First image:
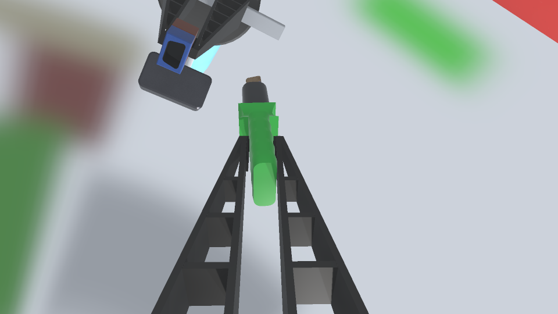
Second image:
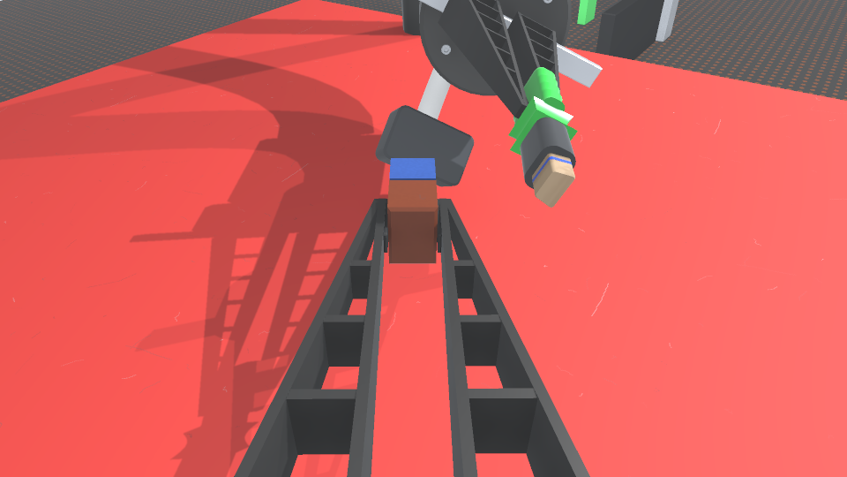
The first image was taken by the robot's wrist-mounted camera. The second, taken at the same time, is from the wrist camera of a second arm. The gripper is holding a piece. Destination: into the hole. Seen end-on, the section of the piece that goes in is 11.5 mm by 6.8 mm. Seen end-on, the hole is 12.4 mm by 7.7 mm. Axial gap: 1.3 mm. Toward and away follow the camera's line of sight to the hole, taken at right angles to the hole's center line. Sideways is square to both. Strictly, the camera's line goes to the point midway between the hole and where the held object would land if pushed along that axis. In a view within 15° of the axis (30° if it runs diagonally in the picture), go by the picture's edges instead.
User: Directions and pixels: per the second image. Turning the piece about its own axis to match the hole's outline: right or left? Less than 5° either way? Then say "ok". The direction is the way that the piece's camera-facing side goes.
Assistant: Left

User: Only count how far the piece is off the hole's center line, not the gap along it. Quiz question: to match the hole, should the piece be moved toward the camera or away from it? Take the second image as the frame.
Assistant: Toward it

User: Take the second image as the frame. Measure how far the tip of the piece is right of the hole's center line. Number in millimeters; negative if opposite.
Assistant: 36.4

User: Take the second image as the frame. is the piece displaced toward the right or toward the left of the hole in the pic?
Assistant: toward the right
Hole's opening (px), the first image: (173, 54)
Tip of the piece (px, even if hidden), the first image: (253, 86)
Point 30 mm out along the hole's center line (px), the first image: (157, 81)
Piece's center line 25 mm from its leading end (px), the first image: (256, 114)
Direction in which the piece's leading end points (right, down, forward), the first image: [-0.11, -0.62, 0.78]
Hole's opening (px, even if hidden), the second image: (412, 184)
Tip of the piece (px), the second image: (553, 188)
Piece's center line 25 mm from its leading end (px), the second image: (544, 145)
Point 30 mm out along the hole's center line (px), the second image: (412, 135)
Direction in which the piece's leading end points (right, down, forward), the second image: [-0.08, 0.60, -0.80]
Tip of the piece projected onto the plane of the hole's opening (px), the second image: (554, 191)
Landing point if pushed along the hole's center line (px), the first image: (253, 85)

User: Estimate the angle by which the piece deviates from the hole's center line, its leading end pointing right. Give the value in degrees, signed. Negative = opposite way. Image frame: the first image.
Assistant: -5

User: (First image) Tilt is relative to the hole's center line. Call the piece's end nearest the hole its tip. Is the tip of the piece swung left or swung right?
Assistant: It's swung left.

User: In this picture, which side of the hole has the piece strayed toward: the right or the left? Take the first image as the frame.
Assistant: It has strayed toward the right.

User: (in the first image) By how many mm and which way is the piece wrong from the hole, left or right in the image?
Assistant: 38.0 mm right

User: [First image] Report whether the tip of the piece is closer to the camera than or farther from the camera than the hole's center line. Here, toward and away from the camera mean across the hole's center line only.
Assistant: Farther

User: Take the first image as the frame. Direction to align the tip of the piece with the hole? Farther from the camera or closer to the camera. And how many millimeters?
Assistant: 2.5 mm closer
